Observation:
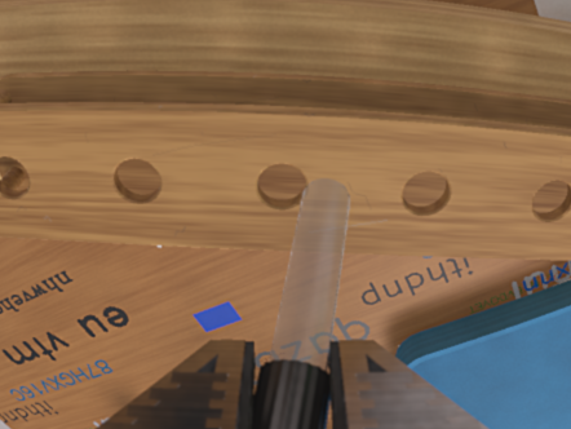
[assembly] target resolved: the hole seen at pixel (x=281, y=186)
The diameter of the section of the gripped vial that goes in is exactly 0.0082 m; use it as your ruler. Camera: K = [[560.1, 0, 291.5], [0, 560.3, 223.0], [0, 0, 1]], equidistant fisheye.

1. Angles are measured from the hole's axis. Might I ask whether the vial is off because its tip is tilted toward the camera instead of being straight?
Yes
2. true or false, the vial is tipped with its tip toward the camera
true
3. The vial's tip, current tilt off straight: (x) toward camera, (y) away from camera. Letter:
x
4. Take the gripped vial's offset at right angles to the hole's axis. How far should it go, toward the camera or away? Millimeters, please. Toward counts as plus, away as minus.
-6.7 mm
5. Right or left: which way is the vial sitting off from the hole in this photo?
right
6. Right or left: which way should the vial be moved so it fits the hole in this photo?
left
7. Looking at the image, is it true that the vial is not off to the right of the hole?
No
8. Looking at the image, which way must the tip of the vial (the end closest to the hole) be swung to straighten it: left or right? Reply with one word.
left
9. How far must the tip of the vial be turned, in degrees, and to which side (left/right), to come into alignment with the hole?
10 degrees, left
